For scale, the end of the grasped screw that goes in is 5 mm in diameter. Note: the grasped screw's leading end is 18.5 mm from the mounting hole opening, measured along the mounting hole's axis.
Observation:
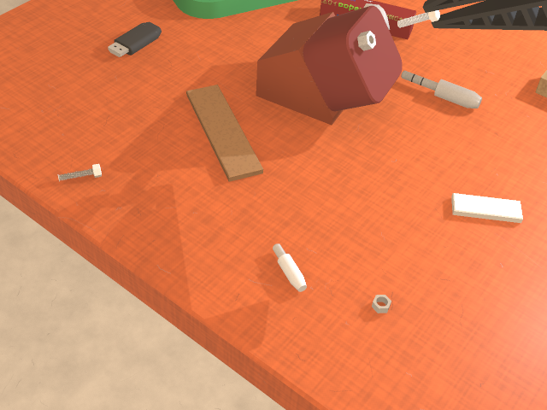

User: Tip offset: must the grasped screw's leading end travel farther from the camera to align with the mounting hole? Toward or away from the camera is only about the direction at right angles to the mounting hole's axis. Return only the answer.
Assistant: No
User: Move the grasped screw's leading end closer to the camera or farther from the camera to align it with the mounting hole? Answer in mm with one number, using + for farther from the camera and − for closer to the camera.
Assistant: -7.6
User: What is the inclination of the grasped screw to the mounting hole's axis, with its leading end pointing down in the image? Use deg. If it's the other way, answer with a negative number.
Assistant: 1.1
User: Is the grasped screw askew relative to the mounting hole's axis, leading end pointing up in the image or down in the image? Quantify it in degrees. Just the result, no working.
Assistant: Down, 1.1°
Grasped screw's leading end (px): [398, 24]
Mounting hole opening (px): [371, 39]
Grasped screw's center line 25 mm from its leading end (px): [434, 14]
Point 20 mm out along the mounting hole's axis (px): [396, 33]
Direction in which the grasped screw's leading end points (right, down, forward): [-0.81, 0.12, 0.58]
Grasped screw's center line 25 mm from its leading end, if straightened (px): [432, 15]
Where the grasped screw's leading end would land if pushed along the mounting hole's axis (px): [375, 30]
